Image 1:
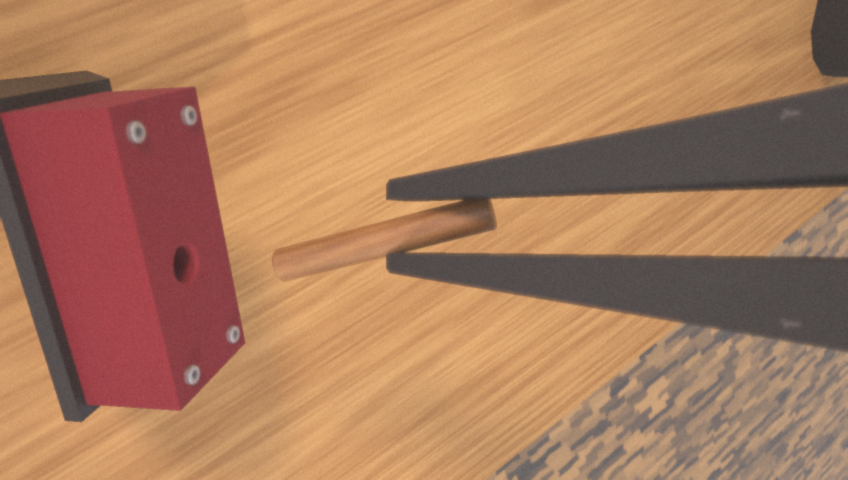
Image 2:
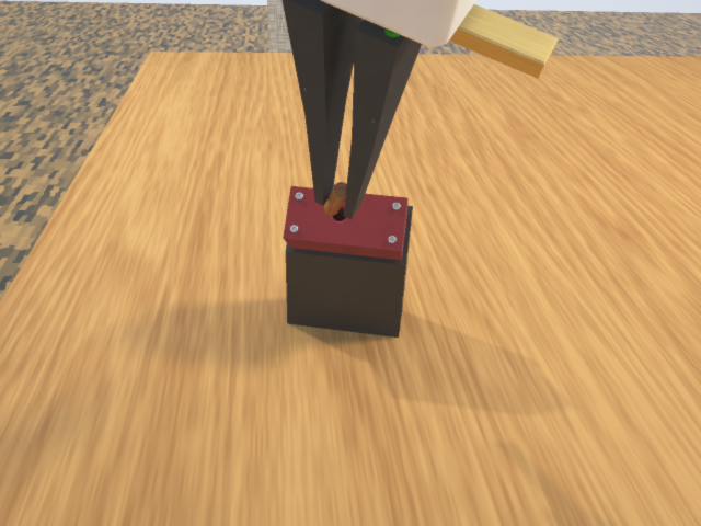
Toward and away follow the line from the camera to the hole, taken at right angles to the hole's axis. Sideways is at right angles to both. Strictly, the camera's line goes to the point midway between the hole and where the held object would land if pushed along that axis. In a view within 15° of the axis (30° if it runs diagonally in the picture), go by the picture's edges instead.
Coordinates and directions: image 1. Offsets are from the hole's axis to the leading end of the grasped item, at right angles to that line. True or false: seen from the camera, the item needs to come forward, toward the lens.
True

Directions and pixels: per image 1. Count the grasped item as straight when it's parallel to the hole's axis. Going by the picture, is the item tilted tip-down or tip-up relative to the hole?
tip-down

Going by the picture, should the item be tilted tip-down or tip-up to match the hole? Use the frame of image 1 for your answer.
tip-up

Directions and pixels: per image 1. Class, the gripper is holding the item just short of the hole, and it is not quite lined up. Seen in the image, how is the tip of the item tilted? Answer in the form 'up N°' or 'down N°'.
down 14°
